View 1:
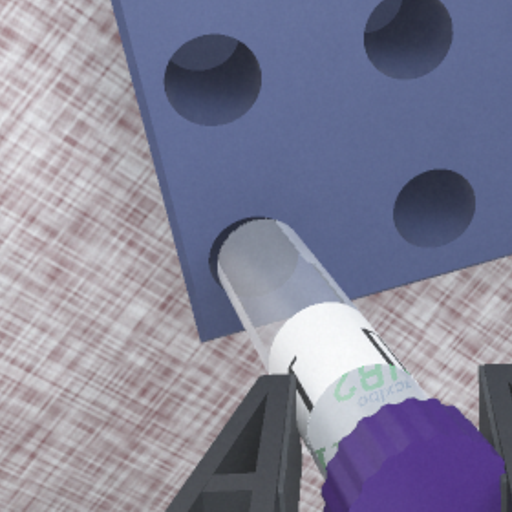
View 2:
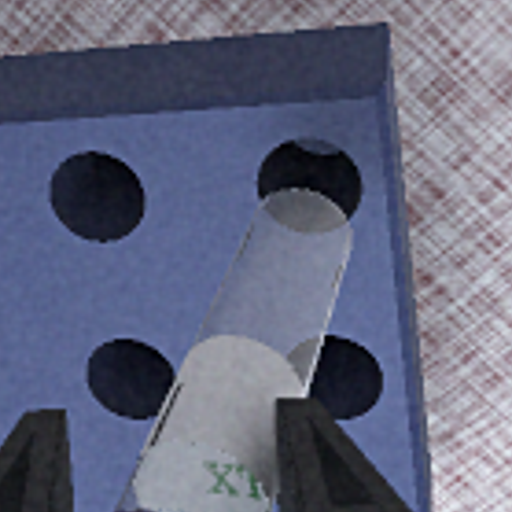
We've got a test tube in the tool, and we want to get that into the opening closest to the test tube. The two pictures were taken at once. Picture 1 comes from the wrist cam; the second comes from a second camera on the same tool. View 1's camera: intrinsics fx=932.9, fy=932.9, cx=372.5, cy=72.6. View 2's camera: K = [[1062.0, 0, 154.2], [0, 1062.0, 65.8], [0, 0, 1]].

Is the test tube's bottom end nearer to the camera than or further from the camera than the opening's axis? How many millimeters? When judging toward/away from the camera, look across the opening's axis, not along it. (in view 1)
4.2 mm nearer
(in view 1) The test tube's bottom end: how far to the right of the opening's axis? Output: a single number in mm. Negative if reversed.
1.0
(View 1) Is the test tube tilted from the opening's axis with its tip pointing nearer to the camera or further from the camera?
Further
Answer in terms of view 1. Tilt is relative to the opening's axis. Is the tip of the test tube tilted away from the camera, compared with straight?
Yes
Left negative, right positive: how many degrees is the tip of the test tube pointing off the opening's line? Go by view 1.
-8°
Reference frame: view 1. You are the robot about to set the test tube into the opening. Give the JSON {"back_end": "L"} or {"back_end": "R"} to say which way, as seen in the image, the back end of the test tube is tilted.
{"back_end": "R"}
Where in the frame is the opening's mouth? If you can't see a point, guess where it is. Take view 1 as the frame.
[254, 257]
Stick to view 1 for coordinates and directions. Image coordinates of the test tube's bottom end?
[259, 259]
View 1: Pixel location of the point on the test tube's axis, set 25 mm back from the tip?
[293, 310]
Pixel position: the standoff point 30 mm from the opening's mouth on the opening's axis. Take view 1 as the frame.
[275, 335]
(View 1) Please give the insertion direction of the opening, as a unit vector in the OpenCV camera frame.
[-0.25, -0.30, 0.92]
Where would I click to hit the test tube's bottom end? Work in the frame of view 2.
[302, 229]
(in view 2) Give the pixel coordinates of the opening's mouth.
[309, 186]
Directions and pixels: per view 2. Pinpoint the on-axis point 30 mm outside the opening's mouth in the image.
[293, 267]
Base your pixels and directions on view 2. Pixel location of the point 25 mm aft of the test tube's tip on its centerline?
[269, 315]
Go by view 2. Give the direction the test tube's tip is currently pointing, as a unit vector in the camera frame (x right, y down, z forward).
[0.33, -0.41, 0.85]
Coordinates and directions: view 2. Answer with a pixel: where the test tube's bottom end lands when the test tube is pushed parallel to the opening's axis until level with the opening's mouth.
[306, 207]
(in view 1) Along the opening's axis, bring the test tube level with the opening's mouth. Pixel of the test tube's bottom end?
[254, 239]
